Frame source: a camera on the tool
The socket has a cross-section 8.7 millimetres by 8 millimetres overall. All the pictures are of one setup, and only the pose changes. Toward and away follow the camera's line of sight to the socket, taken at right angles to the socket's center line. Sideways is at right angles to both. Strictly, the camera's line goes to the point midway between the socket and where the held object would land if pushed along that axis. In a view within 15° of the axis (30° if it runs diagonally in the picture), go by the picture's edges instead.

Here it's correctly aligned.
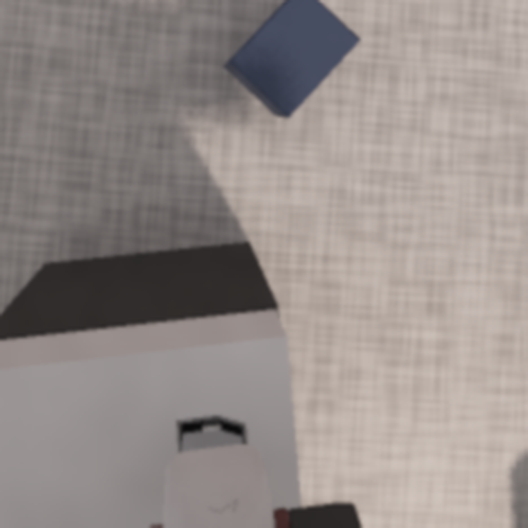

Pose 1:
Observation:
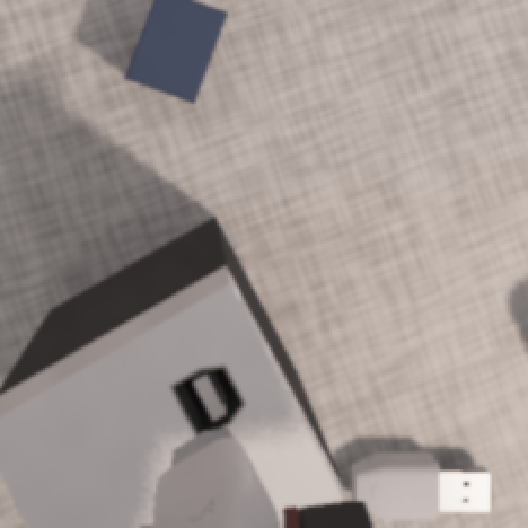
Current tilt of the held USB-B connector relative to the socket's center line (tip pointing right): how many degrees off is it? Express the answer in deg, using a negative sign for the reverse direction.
0

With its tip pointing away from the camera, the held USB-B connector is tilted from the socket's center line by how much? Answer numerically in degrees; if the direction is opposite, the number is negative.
0

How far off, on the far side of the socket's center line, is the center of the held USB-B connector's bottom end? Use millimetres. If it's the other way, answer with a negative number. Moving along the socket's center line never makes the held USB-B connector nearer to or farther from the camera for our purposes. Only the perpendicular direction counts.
0
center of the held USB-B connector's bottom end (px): [213, 463]
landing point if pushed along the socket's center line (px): [209, 399]

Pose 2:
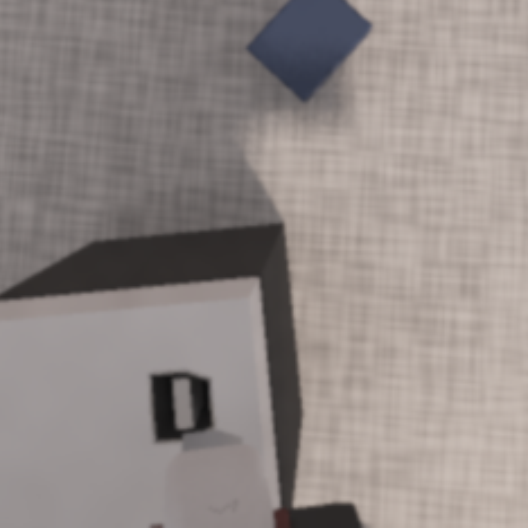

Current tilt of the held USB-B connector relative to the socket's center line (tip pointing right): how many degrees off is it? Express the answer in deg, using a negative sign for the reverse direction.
-8

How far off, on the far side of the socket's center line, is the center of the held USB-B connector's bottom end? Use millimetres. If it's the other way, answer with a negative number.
0
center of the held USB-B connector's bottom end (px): [214, 463]
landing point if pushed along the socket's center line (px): [225, 430]

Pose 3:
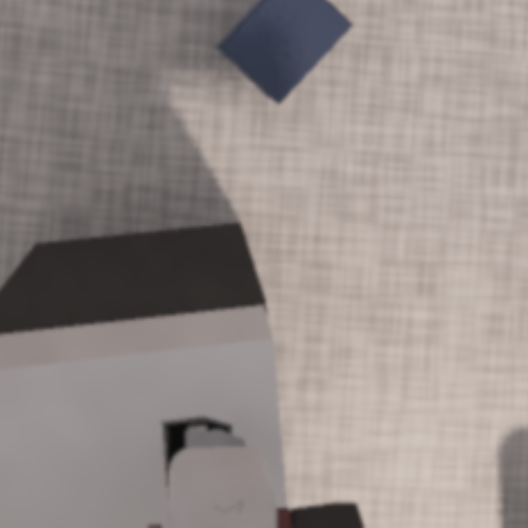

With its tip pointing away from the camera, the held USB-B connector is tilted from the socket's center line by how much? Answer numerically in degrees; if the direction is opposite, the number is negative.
3

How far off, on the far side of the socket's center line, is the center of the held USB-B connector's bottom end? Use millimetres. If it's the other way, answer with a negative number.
0
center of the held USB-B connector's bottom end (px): [214, 463]
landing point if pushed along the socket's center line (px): [214, 453]

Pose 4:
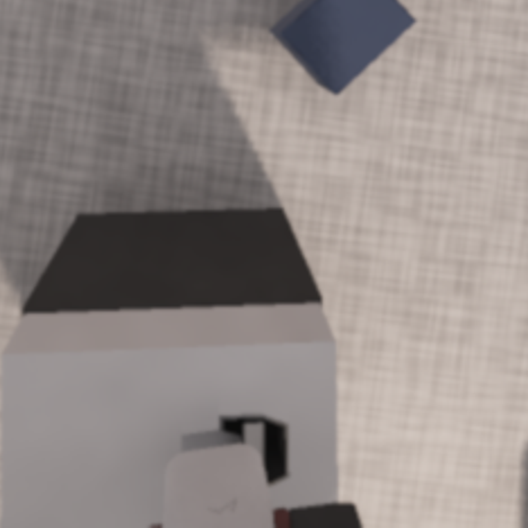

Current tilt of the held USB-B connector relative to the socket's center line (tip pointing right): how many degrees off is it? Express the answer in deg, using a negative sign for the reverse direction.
-1

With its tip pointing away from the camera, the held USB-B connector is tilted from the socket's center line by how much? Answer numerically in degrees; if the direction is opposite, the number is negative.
5
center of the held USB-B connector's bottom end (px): [214, 463]
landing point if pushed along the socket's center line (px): [214, 456]

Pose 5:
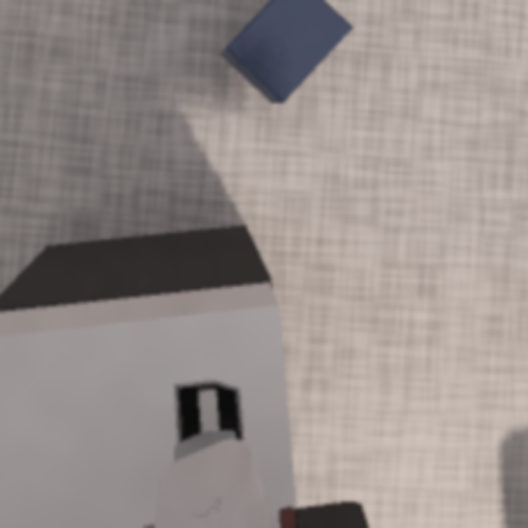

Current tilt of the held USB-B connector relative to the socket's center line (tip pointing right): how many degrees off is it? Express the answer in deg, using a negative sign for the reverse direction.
0

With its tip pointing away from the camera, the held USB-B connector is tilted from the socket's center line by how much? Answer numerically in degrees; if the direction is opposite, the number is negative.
0

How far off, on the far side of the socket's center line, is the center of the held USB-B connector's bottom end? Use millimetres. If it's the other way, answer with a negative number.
3
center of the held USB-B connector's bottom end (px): [213, 463]
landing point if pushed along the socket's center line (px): [211, 439]

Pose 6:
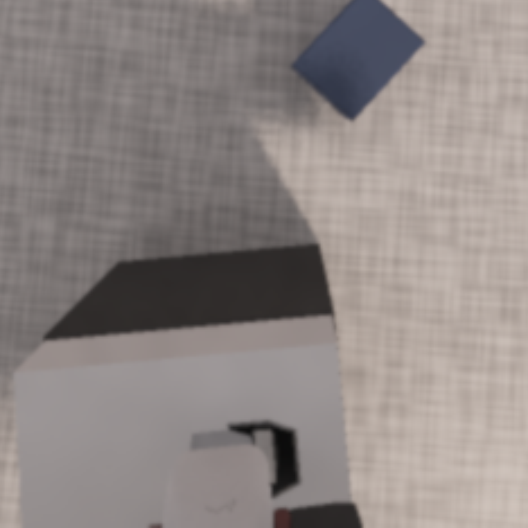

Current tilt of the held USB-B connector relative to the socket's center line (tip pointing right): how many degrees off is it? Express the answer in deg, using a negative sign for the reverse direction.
-2

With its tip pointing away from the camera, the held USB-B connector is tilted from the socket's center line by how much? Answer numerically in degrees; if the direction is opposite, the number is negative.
1

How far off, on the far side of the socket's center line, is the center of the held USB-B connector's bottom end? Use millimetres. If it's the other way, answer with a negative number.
0
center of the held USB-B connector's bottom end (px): [224, 463]
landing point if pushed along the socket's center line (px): [226, 452]
